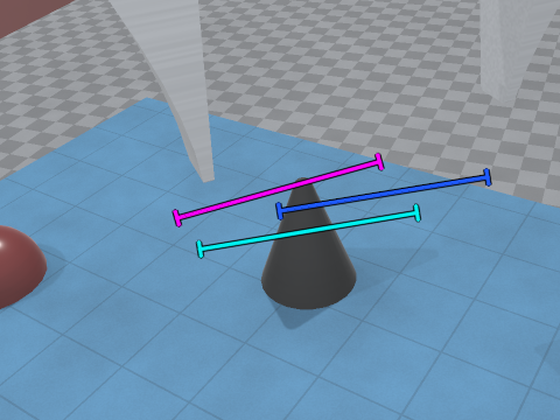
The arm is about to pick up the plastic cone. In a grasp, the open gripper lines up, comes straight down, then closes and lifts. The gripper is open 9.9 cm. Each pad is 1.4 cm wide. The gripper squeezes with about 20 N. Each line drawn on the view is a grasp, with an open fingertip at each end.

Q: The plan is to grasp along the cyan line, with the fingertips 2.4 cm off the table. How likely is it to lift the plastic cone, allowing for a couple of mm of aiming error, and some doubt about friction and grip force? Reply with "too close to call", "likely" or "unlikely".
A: likely
